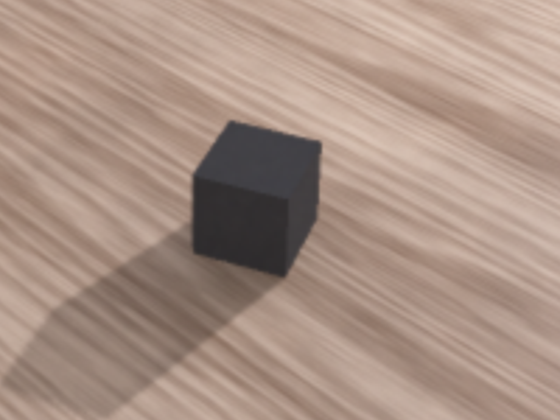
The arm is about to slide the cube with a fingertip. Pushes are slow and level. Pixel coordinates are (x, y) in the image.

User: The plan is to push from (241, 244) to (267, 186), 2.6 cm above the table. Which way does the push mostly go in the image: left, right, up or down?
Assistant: up

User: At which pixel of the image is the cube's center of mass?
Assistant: (257, 197)

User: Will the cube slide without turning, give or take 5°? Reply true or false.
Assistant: false
